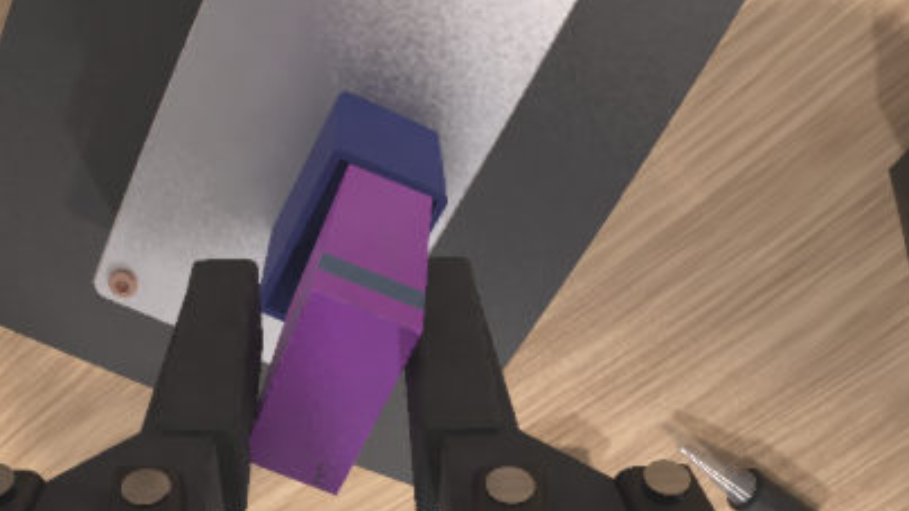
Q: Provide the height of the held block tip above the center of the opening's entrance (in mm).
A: 5.5 mm

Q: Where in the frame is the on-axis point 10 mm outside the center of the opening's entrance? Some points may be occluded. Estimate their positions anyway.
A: (346, 293)

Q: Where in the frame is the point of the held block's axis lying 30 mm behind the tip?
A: (332, 368)

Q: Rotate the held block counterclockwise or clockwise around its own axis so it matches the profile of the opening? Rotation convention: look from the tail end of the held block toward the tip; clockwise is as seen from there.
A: Clockwise

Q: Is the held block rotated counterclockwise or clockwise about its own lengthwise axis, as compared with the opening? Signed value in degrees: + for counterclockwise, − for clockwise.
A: +4

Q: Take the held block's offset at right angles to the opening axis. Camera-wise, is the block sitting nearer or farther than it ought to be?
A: nearer

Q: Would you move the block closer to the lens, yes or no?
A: No

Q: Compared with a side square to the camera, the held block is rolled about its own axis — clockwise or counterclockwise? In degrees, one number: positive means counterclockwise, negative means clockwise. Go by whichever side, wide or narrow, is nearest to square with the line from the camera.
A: -10

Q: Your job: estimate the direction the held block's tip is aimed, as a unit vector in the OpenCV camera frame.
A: [0.13, -0.42, 0.90]

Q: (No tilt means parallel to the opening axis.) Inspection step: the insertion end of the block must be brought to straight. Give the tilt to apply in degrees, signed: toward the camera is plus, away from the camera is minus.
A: 5°

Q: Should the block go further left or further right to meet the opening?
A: left

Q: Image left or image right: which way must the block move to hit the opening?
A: Image left

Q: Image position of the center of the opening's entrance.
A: (348, 256)

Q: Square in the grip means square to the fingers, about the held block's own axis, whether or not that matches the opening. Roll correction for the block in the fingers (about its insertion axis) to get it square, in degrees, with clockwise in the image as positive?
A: -22°

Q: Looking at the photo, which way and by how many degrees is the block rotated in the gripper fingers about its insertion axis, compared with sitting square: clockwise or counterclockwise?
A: clockwise, 22°

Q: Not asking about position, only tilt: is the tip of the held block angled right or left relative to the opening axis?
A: Right

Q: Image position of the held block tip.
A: (358, 254)

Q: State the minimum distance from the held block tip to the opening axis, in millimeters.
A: 4.0 mm
